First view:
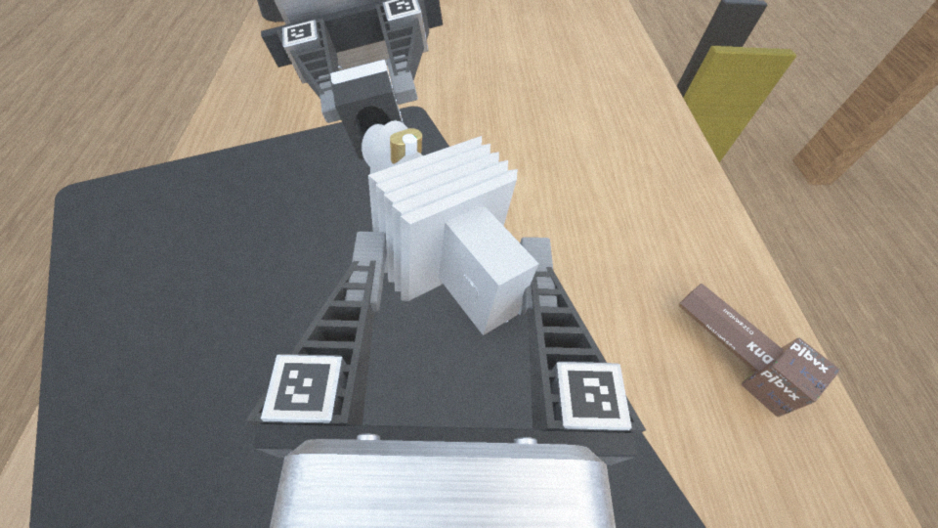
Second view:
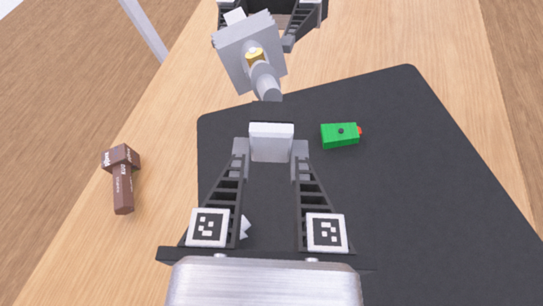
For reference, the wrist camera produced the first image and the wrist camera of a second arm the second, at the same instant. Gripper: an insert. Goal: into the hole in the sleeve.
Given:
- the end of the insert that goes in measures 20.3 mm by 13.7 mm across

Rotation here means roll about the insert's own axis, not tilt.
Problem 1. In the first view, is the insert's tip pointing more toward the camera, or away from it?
away
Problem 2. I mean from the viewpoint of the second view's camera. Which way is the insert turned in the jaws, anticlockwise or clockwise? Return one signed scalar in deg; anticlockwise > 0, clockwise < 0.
5
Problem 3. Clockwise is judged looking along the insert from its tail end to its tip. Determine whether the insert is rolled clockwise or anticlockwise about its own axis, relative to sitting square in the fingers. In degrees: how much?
5° clockwise
